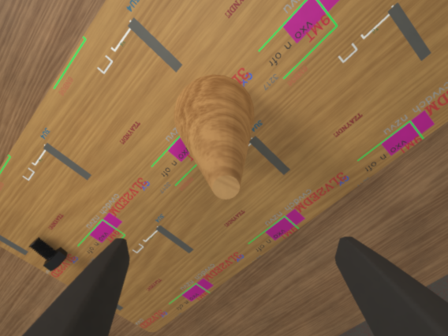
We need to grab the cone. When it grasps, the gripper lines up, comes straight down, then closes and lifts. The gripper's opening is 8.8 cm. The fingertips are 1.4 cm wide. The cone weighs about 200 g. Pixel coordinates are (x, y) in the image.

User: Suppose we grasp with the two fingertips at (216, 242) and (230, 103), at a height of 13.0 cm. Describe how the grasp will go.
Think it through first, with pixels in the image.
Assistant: Way in: clear.
The fingers overlap it by 2.0 cm from their tips.
Width at the pads: 2.2 cm
Once gripped, the pads press on it about 15° from head-on.
Weight: about 200 g
Center of mass: (215, 128), 0.1 cm horizontally from the middle of where it's gripped
The pads can hold that.
Answer: It's held firmly, and lifts cleanly.
